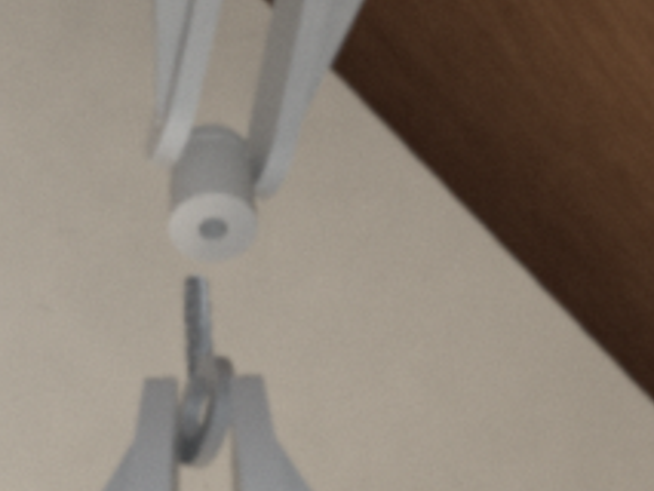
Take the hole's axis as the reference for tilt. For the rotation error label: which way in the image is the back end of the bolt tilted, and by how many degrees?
Right, 2°
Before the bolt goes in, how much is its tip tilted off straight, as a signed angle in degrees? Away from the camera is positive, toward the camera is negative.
+3°
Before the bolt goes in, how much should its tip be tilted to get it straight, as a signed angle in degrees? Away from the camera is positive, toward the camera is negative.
-3°
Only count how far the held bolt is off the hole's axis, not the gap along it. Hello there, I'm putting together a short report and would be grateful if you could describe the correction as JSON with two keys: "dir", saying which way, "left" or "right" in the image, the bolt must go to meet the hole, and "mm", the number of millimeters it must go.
{"dir": "right", "mm": 3.7}
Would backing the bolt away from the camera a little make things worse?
Yes
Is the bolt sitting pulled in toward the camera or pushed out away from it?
Pushed out away from the camera, 5.4 mm.
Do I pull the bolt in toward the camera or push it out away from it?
Pull it in toward the camera, 5.4 mm.
